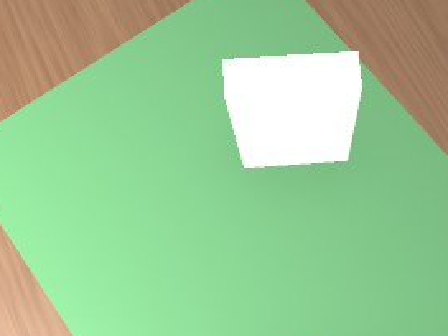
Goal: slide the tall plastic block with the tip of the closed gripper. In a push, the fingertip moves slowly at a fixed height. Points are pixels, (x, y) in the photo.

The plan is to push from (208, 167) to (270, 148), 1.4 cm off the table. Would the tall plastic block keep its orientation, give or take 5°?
Yes.
